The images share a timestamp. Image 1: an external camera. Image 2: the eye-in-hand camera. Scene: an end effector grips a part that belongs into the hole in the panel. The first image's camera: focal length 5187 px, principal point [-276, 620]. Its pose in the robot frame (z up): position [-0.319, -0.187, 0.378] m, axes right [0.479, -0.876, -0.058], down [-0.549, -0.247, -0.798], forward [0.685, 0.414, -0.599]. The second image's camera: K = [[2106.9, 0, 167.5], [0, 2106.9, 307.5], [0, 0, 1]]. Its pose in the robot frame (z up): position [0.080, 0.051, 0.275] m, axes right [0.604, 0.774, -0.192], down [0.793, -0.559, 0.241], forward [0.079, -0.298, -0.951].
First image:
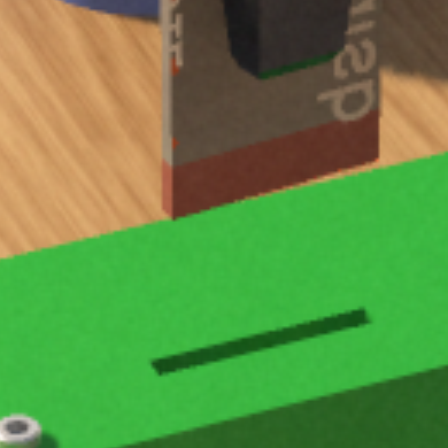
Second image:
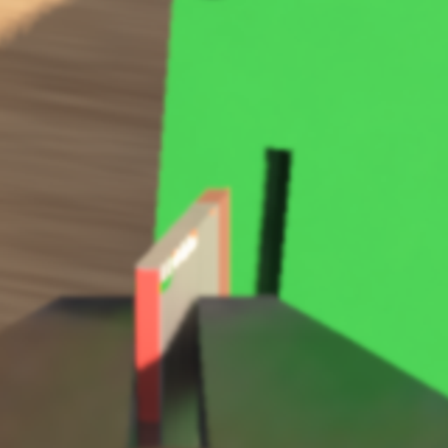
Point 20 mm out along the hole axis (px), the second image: [236, 317]
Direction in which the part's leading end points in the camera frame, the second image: [0.19, -0.24, 0.95]
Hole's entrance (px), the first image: [262, 341]
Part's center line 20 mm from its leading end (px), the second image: [177, 375]

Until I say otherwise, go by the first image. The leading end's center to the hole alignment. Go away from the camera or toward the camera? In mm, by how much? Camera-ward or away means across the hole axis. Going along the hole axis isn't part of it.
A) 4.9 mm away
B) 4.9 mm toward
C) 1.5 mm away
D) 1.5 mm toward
C

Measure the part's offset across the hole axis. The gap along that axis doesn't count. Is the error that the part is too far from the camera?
No
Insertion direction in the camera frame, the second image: [0.19, -0.24, 0.95]
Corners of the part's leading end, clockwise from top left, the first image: [162, 212], [369, 152], [379, 161], [172, 221]
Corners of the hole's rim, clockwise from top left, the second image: [264, 146], [293, 149], [271, 387], [243, 384]
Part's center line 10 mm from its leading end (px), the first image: [271, 103]
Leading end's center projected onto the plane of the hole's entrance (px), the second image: [251, 268]
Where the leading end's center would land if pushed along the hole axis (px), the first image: [270, 349]

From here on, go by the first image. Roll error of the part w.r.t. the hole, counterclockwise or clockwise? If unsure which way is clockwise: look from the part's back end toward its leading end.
Counterclockwise
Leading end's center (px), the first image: [271, 186]
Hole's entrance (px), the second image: [268, 268]
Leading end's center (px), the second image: [218, 316]
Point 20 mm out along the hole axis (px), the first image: [263, 180]
